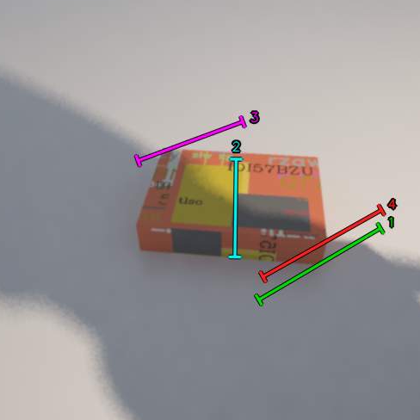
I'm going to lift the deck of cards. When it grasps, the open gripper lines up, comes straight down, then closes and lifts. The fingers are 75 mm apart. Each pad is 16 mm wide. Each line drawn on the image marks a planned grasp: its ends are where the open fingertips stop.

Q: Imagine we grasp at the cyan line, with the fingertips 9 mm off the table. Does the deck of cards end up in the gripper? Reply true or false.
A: true
